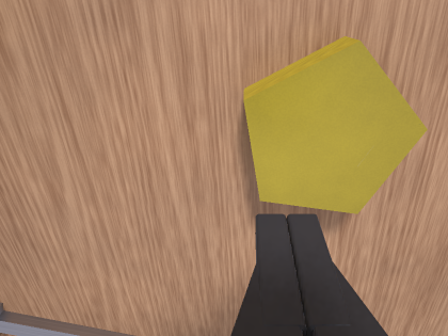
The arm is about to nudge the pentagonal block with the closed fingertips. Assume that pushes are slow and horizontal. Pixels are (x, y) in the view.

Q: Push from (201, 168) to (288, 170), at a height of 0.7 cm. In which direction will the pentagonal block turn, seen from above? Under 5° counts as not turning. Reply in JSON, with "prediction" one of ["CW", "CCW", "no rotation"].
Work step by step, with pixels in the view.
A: In the view, it goes mostly right.
The center of mass is at (323, 135).
The push's line passes below the center of mass.
Pushing right, below the center of mass, turns it counterclockwise.
Answer: {"prediction": "CCW"}
